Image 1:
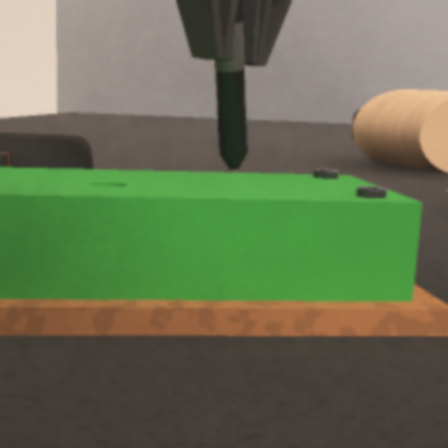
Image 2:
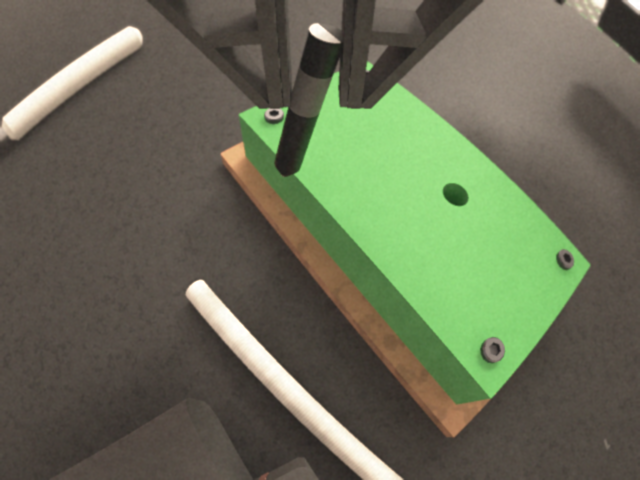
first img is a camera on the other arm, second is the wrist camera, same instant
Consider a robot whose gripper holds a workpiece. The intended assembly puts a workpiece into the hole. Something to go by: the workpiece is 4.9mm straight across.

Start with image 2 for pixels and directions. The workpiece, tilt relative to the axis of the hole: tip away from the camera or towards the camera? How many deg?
4° towards
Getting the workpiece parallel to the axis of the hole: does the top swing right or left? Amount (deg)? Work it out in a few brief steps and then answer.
Tip at [284, 174]
20 mm back along its center line: [310, 88]
If it were straight, that would be at [282, 87]
The difference has a component of 24.9 px right
At about 6.79 px/mm, that's 24.9 / 6.79 = 3.7 mm
Its top leans asin(3.7 / 20) = 11° that way, so its tip points left
=> 11° left
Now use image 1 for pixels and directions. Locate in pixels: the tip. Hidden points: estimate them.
[234, 170]
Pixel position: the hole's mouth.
[108, 184]
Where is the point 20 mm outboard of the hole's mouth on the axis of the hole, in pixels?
[109, 36]
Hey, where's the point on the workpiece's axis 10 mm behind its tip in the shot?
[231, 110]
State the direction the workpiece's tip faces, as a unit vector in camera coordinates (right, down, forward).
[0.06, 0.89, 0.46]
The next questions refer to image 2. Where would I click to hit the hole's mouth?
[455, 194]
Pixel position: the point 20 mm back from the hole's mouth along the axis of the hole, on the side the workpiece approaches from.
[499, 119]
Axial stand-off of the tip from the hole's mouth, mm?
0.3 mm
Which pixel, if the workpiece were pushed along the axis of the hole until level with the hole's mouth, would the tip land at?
[284, 175]
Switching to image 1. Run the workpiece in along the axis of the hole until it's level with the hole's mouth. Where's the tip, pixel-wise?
[234, 171]
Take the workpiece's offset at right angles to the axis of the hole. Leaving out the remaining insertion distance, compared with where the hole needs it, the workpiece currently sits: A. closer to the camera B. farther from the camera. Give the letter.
B
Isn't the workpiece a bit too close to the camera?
No
